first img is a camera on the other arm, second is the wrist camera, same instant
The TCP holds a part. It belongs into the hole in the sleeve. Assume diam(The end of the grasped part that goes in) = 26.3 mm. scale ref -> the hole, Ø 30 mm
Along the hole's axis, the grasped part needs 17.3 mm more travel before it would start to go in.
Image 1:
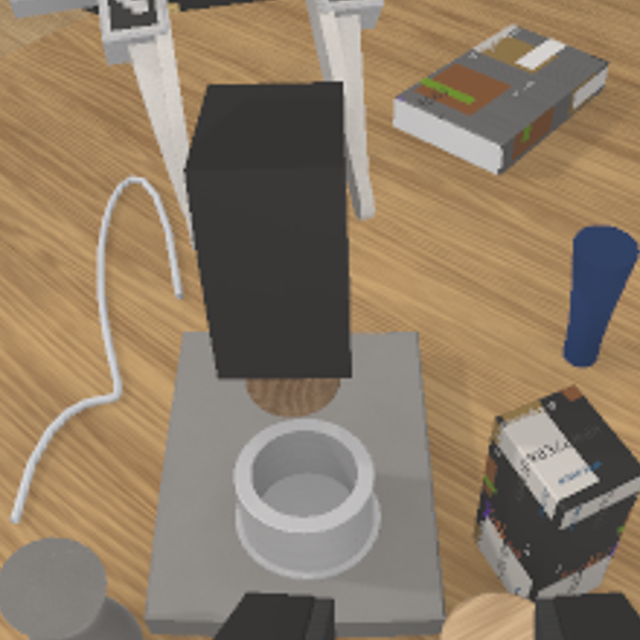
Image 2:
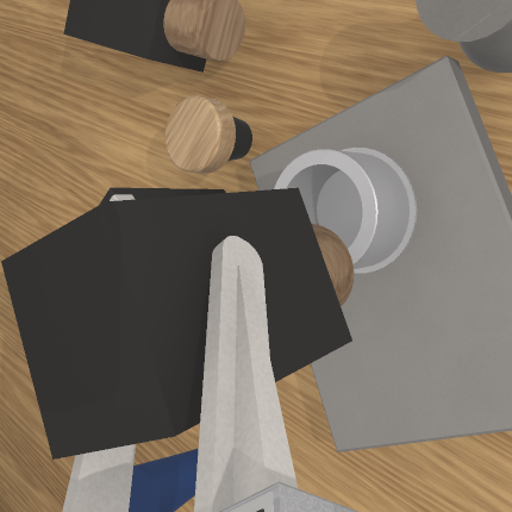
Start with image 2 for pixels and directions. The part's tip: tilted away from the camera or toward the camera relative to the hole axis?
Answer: Away
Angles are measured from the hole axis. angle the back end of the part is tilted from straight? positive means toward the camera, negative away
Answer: +3°
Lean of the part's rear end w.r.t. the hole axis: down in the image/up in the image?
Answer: Down
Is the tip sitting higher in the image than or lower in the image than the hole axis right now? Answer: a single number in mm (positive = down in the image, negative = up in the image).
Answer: 17.0
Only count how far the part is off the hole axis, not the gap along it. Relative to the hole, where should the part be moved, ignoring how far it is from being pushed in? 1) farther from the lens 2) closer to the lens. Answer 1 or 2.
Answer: 1
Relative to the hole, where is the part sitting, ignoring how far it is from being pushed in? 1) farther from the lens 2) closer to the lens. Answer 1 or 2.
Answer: 2
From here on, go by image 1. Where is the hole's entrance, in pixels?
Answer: [304, 472]
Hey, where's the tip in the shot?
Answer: [293, 384]
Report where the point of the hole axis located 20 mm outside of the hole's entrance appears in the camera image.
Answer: [300, 429]
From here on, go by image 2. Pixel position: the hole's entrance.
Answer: [319, 211]
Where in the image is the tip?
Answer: [313, 269]
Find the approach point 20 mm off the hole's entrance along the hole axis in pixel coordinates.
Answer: [283, 212]
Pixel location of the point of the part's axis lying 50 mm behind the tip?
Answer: [201, 302]
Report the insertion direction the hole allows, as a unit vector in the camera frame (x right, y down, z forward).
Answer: [0.64, -0.01, 0.77]
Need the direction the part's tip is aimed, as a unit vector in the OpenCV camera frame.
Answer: [0.60, -0.06, 0.80]
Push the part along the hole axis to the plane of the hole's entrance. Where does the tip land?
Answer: [344, 264]
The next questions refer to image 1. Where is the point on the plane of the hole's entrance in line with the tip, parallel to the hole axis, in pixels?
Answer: [296, 422]
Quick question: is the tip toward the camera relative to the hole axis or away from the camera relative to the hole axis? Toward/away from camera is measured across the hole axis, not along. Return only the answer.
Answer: Away
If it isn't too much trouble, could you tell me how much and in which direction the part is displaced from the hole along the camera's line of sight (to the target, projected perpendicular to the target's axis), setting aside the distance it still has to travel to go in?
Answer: 18.3 mm away from the camera
